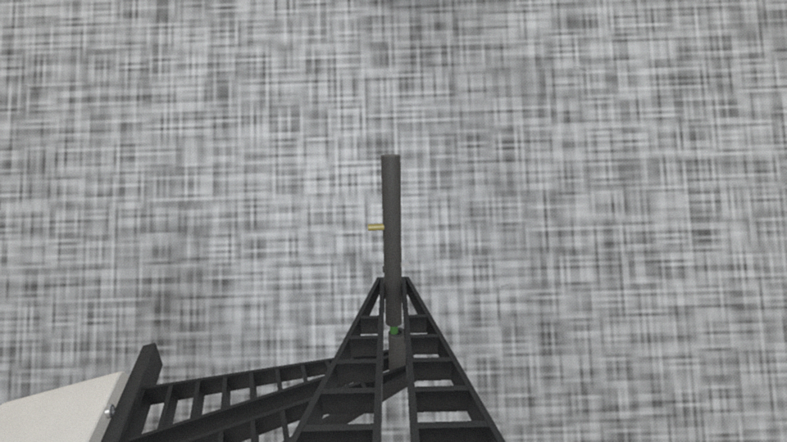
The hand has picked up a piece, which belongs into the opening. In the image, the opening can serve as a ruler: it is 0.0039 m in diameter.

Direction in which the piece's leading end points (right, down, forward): [0.01, 0.95, 0.32]
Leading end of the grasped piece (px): (393,331)
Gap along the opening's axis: 0 mm
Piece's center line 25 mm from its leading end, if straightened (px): (392,280)
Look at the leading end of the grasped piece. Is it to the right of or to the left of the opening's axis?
Left
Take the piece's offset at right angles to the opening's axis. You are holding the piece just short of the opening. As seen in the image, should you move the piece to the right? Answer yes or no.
Yes
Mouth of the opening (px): (397,332)
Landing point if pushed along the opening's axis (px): (393,332)
